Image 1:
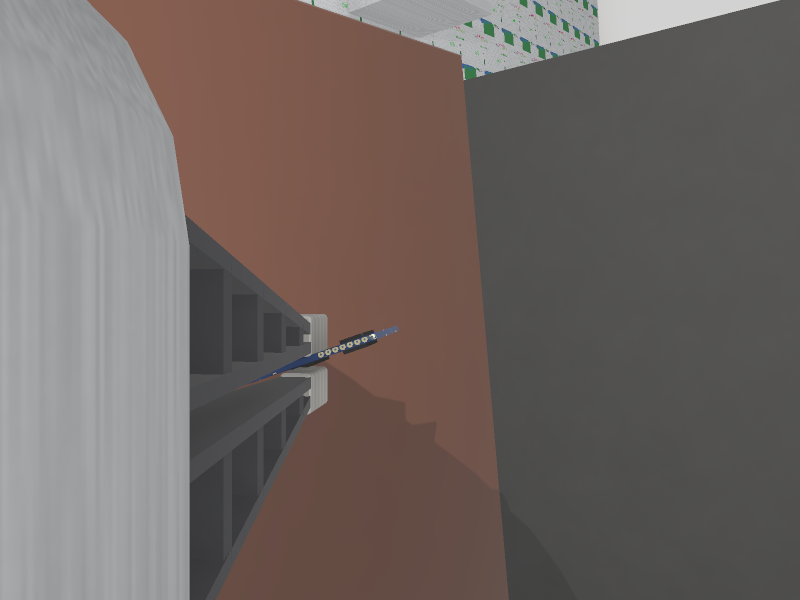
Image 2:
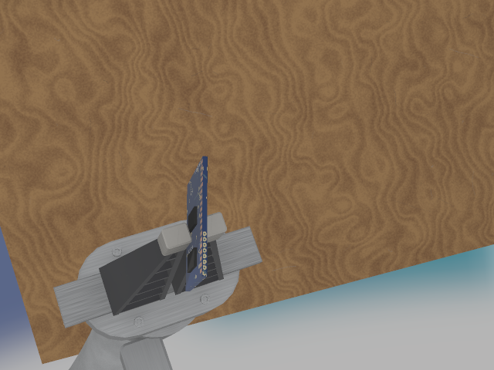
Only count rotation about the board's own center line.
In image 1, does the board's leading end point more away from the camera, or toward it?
away

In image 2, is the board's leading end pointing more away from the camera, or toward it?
toward

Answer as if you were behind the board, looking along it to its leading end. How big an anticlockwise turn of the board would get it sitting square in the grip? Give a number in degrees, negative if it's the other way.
-19
